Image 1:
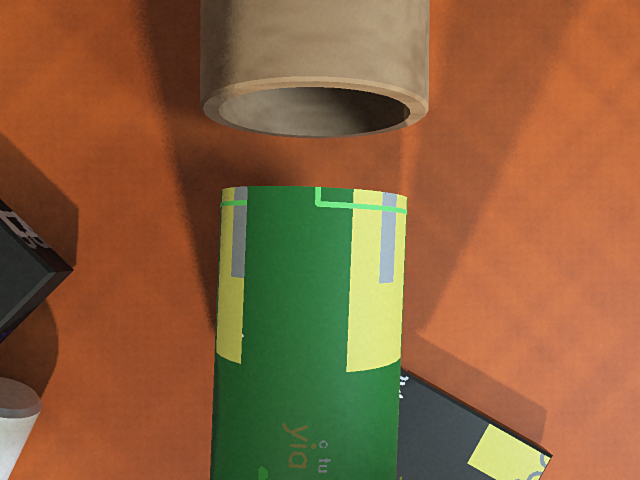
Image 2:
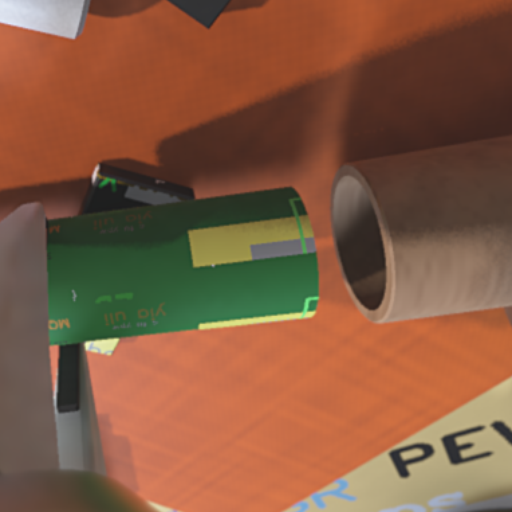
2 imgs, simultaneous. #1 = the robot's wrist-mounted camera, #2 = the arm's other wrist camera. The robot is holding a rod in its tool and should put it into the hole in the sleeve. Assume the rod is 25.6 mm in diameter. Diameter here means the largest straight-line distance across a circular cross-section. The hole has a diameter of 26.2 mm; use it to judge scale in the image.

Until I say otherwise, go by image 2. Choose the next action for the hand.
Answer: It's lined up and straight, so slide it straight in.
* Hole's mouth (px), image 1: (314, 116)
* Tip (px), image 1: (314, 195)
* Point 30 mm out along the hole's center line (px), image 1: (312, 331)
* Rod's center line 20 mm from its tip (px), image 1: (308, 339)
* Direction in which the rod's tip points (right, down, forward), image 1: [0.04, -1.00, -0.01]
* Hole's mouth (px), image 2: (357, 242)
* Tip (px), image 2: (297, 251)
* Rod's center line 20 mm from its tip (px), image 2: (194, 264)
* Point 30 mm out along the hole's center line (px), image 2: (200, 266)
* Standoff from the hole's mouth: 11.1 mm
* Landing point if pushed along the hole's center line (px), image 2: (356, 242)
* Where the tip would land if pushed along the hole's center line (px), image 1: (315, 116)
